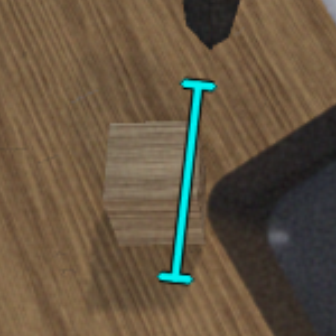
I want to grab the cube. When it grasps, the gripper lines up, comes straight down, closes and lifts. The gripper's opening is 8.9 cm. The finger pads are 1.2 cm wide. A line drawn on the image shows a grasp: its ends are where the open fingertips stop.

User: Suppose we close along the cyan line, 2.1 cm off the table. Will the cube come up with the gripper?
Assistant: Yes
